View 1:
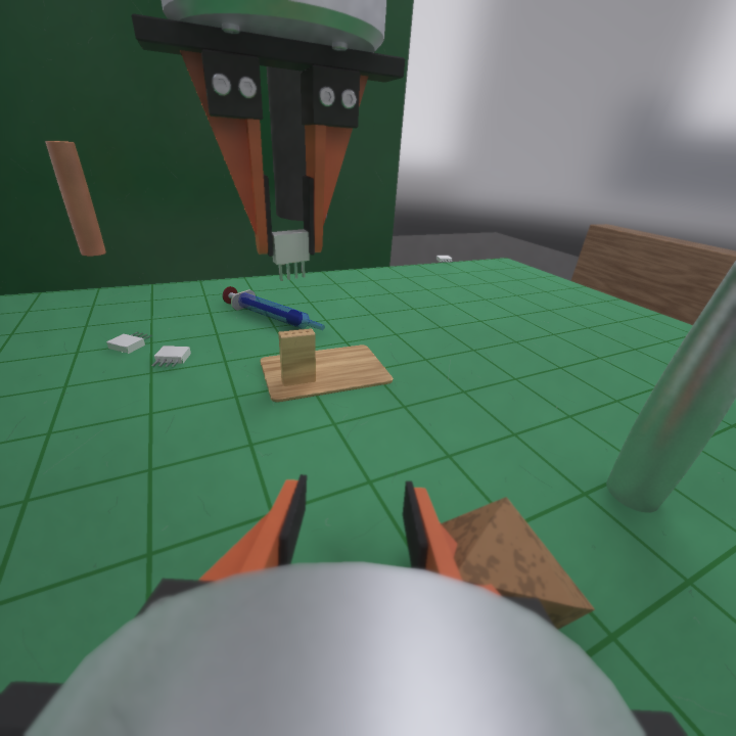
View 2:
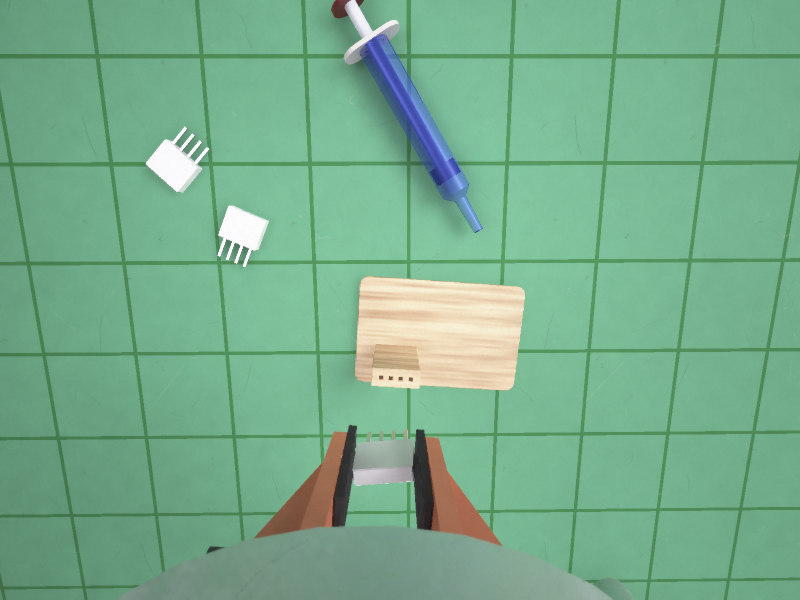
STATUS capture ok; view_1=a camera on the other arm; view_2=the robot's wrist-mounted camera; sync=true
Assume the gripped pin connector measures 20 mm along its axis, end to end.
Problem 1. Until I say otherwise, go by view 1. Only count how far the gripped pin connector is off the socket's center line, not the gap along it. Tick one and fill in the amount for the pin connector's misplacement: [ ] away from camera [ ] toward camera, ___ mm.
Toward camera, 5.2 mm
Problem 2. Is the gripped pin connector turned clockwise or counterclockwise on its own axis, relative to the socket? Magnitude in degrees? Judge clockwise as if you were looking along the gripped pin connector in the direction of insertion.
10° counterclockwise
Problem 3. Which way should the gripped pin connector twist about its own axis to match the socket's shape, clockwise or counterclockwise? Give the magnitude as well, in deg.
10° clockwise
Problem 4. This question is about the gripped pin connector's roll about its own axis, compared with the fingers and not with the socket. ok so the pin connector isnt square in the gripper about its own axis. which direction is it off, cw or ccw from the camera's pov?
ccw
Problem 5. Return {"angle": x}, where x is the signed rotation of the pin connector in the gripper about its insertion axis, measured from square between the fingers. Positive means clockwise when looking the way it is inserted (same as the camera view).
{"angle": -10}
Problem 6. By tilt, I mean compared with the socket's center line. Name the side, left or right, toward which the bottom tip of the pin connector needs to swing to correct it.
left
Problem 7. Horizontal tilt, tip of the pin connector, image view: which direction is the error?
Right
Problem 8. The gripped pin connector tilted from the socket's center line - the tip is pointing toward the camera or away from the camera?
away
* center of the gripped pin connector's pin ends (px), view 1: [292, 278]
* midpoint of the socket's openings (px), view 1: [296, 332]
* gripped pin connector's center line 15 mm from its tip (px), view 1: [290, 244]
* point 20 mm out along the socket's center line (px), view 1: [295, 294]
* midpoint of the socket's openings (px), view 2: [395, 378]
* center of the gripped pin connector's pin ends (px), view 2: [387, 432]
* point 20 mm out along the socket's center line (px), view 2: [395, 403]
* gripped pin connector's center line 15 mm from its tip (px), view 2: [384, 463]
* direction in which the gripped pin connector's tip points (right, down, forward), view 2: [0.03, -0.24, 0.97]
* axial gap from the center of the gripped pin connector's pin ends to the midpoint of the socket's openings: 29.1 mm
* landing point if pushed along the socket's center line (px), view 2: [389, 391]
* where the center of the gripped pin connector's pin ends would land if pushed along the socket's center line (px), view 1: [295, 337]
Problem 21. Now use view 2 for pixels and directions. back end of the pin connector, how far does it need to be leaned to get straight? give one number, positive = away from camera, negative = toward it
-2°
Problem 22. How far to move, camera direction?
4.8 mm toward the camera.
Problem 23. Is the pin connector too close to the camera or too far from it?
Too far
